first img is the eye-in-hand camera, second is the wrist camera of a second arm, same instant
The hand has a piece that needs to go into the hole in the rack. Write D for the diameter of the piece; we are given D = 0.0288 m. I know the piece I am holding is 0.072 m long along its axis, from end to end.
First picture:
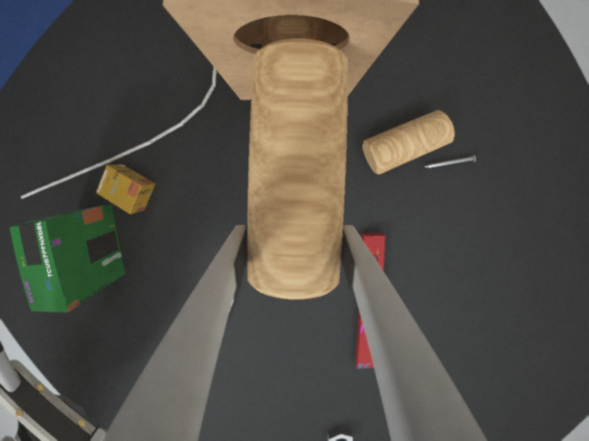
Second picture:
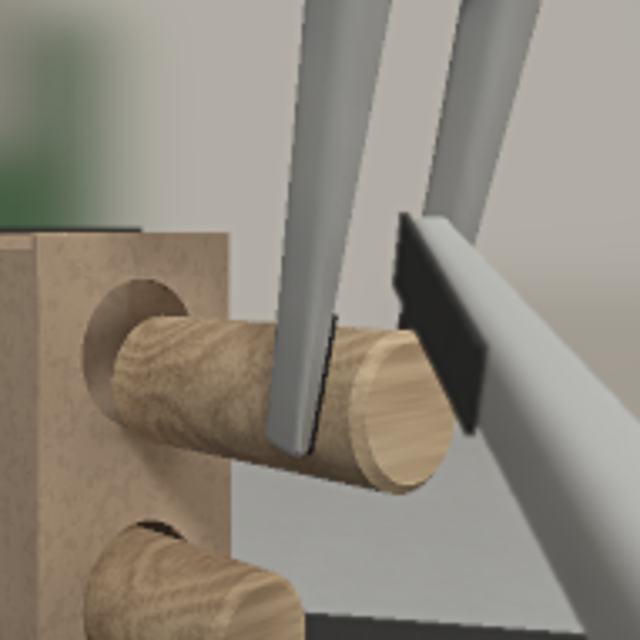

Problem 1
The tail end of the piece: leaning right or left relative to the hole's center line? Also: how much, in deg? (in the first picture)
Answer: left, 2.0 degrees
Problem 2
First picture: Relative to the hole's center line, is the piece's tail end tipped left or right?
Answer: left
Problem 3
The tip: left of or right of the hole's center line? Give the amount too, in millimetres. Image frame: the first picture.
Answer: right, 2.9 mm
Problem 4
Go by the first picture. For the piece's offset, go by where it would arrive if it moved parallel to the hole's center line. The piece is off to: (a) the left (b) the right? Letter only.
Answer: b
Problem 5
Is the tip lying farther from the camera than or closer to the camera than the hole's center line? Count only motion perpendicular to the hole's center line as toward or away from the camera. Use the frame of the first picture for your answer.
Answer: farther
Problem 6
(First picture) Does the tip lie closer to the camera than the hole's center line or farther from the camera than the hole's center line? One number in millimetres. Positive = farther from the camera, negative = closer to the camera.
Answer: 5.9
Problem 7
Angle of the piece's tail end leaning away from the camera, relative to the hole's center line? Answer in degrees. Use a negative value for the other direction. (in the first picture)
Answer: -1.3
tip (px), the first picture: (301, 54)
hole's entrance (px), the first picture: (291, 39)
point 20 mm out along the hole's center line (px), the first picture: (291, 103)
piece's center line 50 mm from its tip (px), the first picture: (295, 214)
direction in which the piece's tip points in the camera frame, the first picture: [0.03, -0.99, -0.14]
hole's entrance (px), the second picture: (141, 352)
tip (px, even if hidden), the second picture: (157, 378)
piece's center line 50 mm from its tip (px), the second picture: (318, 400)
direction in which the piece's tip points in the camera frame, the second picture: [-0.60, 0.05, 0.80]
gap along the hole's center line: 2.6 mm
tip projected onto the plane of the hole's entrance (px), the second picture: (150, 376)
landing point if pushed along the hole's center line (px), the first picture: (301, 46)
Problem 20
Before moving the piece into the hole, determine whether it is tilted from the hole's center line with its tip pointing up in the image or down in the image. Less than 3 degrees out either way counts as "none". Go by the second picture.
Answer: none
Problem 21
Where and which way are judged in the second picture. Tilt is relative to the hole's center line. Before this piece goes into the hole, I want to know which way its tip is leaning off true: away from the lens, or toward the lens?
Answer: Away from the lens
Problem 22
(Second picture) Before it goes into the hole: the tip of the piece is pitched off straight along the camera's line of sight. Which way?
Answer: Away from the lens
